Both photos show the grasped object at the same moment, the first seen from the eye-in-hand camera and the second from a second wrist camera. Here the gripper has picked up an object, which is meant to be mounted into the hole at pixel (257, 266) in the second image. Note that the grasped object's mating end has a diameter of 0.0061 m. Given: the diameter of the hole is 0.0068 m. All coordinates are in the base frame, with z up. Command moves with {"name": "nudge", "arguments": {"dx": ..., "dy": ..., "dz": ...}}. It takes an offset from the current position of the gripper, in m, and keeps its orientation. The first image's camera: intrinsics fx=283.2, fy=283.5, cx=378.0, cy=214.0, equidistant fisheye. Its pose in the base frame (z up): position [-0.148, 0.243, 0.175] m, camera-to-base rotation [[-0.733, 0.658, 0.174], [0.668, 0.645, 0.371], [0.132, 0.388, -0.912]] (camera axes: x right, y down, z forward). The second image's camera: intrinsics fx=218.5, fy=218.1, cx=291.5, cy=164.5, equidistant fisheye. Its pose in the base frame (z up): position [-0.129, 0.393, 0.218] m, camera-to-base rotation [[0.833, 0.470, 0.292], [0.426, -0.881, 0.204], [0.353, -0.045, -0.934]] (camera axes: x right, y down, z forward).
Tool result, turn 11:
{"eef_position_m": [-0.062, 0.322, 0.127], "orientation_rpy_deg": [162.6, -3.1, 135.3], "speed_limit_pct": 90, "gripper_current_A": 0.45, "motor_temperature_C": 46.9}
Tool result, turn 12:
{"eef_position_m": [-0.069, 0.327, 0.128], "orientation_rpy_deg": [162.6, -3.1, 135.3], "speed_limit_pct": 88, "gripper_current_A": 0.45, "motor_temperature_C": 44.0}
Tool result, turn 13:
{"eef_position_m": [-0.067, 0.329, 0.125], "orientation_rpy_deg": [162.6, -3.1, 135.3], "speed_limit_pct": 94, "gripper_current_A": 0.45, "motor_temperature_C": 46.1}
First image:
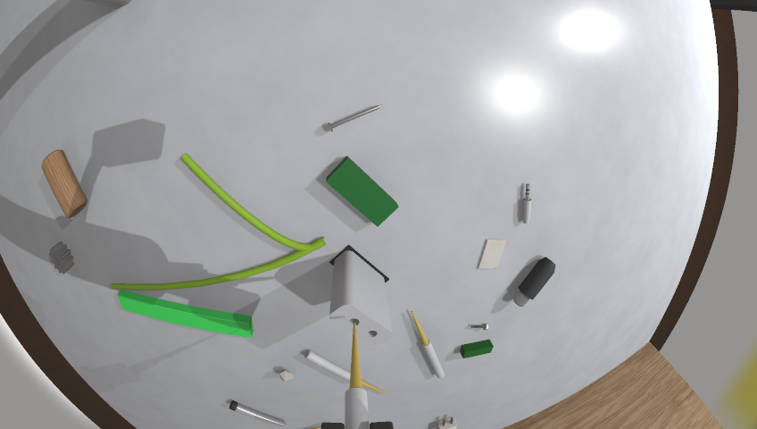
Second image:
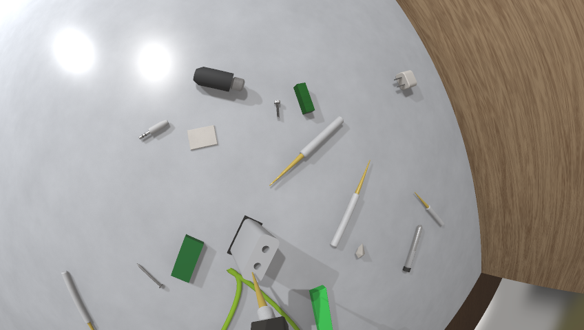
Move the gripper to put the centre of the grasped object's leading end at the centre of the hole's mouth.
{"name": "nudge", "arguments": {"dx": 0.004, "dy": 0.005, "dz": -0.007}}
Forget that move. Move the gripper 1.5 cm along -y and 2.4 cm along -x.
{"name": "nudge", "arguments": {"dx": -0.024, "dy": -0.015, "dz": 0.000}}
